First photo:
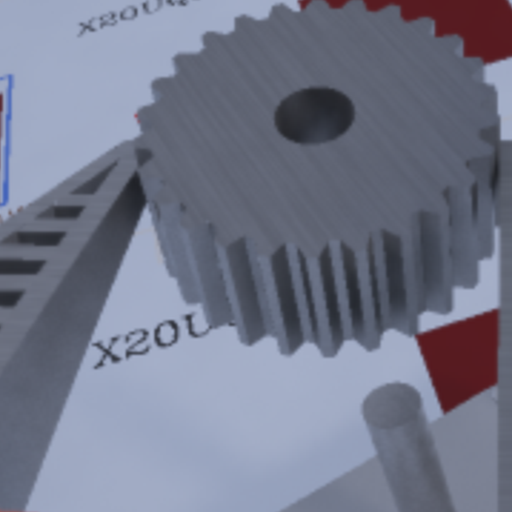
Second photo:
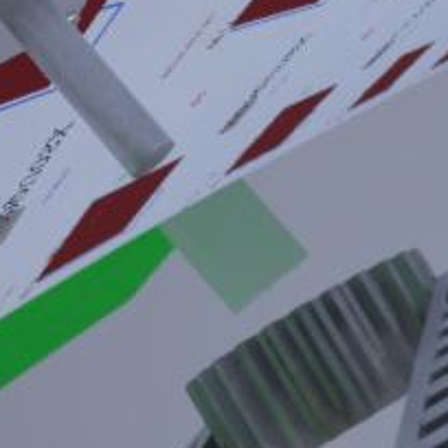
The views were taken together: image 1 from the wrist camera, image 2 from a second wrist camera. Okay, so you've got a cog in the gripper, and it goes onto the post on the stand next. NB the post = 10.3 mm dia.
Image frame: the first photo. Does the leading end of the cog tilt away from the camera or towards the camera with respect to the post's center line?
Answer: Away
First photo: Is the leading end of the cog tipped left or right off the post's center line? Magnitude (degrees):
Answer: 6° left
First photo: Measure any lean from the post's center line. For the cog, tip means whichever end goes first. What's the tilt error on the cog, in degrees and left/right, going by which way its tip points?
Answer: 6° left
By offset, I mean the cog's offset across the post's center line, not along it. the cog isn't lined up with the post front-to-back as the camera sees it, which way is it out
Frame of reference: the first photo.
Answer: back, away from the camera
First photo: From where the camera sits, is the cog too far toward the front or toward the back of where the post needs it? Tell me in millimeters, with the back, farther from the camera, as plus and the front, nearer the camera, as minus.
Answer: +2 mm
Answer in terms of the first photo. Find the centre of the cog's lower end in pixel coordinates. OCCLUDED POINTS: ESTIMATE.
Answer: [329, 217]
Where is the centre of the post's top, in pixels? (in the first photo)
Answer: [391, 405]
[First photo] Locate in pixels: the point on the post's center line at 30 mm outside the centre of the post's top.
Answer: [349, 278]
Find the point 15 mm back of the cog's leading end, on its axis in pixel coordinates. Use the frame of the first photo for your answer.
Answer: [319, 147]
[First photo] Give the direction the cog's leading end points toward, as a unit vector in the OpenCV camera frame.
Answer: [0.00, 0.70, 0.71]
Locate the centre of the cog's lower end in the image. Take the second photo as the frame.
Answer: [302, 319]
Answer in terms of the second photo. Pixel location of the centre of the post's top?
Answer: [153, 160]
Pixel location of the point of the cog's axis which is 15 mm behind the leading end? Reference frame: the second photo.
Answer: [343, 388]
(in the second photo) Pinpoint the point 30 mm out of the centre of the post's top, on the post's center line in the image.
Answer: [257, 280]
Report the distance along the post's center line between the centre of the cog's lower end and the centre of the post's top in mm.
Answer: 41 mm
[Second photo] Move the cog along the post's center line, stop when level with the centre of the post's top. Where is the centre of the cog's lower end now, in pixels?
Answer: [160, 157]
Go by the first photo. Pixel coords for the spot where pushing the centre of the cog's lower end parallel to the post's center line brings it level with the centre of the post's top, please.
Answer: [387, 397]
